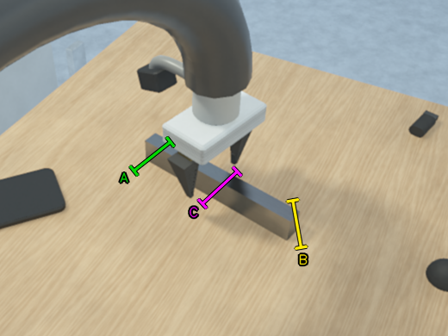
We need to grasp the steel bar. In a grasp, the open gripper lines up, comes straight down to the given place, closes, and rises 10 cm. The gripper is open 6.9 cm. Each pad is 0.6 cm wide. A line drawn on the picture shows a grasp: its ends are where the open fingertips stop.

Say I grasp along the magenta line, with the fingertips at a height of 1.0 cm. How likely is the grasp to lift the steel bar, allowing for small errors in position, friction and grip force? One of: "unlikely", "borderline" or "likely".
likely
